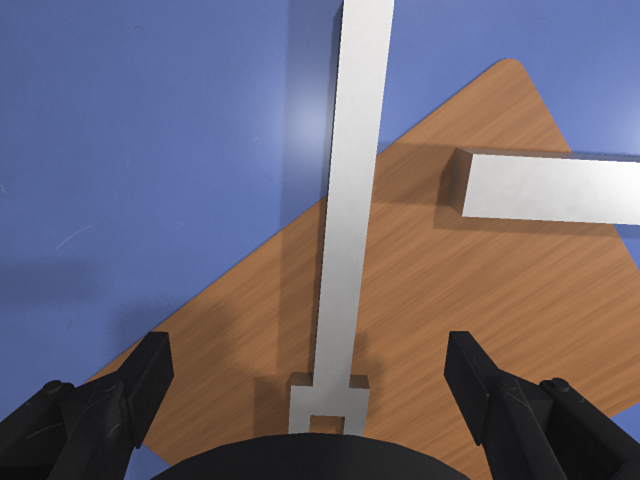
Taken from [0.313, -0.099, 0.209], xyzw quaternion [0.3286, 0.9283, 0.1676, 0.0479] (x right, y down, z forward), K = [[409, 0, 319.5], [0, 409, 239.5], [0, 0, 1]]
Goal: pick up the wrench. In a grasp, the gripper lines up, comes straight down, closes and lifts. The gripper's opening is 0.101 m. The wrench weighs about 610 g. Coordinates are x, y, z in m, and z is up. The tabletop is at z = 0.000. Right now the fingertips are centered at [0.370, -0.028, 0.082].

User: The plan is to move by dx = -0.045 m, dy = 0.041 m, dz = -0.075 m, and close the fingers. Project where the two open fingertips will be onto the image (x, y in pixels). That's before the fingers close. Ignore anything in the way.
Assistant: [328, 275] and [512, 275]

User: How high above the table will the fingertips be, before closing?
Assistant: 0.007 m

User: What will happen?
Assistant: A finger hits the wrench on the way in.

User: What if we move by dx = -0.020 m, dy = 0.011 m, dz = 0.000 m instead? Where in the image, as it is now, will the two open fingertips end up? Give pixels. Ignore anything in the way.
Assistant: [233, 344] and [508, 343]

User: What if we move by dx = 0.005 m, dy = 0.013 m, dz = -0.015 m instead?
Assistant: [195, 359] and [440, 359]

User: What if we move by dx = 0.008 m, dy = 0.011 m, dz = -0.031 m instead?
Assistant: [198, 337] and [423, 337]

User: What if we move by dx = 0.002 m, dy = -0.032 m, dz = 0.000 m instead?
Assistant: [101, 297] and [393, 297]

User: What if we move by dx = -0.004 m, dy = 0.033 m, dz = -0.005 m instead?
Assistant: [242, 394] and [493, 393]

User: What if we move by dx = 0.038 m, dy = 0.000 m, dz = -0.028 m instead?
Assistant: [131, 361] and [356, 360]

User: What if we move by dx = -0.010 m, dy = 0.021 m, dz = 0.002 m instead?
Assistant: [229, 378] and [498, 377]

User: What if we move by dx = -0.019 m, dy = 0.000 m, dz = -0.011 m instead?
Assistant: [216, 310] and [479, 309]
